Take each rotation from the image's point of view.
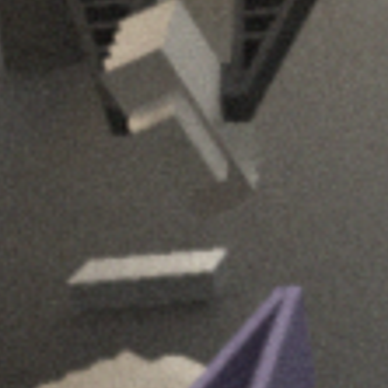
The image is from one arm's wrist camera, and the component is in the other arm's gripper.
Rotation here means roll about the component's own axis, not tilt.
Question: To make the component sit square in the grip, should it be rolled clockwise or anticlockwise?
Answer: clockwise
